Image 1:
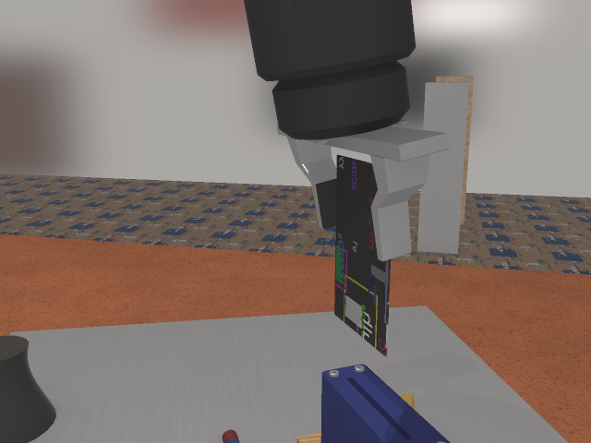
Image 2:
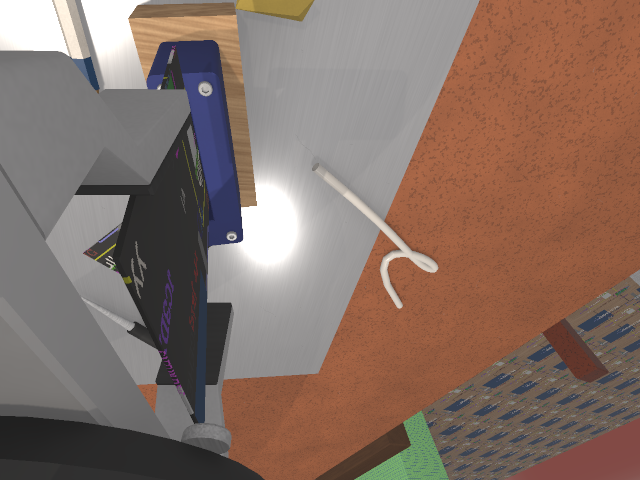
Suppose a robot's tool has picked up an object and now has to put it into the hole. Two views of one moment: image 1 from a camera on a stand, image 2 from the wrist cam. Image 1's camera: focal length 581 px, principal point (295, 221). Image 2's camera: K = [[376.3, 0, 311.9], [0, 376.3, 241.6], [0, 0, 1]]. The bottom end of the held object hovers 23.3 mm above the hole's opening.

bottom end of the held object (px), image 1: (358, 333)
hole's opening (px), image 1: (376, 405)
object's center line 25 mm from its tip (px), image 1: (359, 286)
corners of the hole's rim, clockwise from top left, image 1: (346, 377), (351, 376), (413, 437), (406, 439)
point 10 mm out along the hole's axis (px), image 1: (377, 385)
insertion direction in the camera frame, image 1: [0.00, 0.97, 0.23]
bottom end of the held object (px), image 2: (193, 134)
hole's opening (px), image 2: (198, 169)
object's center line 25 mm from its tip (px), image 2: (189, 175)
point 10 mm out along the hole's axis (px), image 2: (198, 182)
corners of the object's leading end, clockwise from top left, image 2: (173, 50), (176, 50), (208, 197), (206, 197)
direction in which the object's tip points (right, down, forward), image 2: [-0.19, -0.67, 0.72]
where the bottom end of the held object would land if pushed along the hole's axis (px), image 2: (196, 106)
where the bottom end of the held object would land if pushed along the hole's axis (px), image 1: (357, 376)
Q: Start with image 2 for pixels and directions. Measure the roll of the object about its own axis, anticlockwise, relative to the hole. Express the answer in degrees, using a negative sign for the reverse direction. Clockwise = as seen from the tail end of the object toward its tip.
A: 0
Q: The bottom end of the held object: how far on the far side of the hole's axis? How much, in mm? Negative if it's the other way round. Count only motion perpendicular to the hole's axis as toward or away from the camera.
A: -27.1
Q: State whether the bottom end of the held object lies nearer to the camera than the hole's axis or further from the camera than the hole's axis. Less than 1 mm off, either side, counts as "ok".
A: nearer
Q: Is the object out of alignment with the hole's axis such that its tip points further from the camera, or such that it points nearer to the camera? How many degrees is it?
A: 0 deg
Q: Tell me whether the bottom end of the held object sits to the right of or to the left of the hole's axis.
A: left
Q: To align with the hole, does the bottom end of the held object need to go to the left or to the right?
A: right
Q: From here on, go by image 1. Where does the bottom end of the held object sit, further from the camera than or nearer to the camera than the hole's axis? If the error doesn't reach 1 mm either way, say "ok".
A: further
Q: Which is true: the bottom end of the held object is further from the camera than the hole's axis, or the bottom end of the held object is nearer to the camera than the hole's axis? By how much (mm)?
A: further, 25.5 mm
